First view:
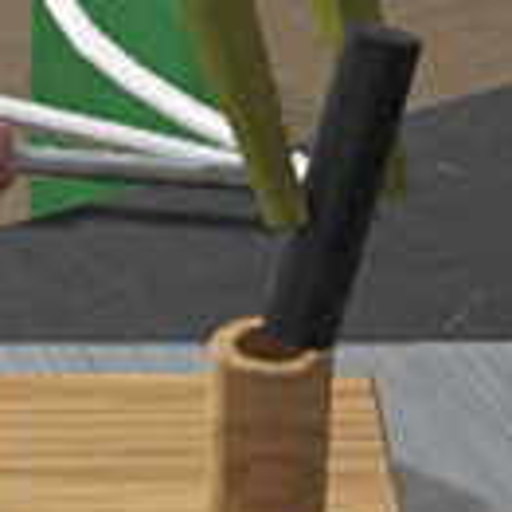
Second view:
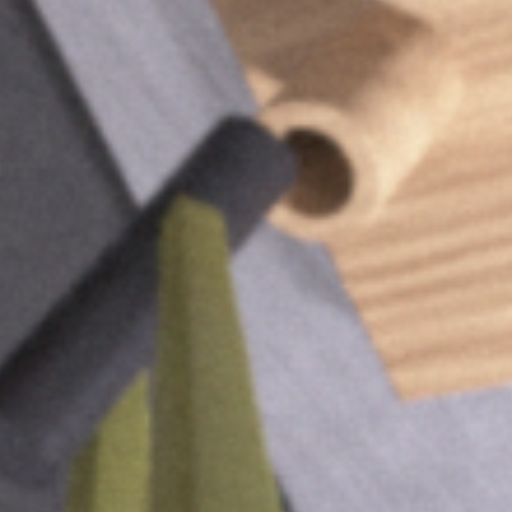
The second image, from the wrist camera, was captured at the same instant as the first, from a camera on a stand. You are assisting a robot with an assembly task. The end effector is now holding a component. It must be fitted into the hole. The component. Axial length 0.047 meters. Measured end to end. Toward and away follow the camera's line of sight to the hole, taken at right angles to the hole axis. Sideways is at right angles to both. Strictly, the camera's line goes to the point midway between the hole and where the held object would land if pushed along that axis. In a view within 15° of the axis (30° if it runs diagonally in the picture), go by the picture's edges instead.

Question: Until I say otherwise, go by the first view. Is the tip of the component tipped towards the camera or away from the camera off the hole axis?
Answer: Towards
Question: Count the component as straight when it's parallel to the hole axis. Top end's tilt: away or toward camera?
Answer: away
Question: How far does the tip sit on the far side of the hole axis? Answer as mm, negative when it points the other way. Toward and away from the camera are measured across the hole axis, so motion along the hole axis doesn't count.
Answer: -4.8
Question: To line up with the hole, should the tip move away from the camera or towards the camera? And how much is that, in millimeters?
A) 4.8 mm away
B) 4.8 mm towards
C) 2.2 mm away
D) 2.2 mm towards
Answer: A
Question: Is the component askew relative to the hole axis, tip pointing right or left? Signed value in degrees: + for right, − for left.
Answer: -13
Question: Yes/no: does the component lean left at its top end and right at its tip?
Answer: no
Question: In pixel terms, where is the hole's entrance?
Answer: (273, 344)
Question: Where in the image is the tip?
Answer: (297, 337)
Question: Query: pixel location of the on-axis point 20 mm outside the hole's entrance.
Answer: (278, 222)
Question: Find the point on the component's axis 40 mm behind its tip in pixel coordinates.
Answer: (371, 80)
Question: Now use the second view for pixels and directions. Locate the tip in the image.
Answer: (253, 154)
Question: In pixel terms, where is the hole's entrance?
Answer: (307, 172)
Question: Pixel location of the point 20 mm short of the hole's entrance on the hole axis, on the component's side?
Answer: (236, 252)
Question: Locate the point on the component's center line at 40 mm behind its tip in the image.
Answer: (48, 396)
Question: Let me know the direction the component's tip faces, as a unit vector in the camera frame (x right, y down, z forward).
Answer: [0.55, -0.63, 0.54]
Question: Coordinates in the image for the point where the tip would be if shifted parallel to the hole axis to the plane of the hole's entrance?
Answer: (267, 141)
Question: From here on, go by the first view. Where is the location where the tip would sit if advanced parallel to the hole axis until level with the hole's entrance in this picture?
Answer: (296, 360)
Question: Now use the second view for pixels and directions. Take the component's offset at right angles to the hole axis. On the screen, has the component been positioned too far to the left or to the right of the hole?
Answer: It has been positioned too far to the left.
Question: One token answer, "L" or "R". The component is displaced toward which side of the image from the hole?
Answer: L
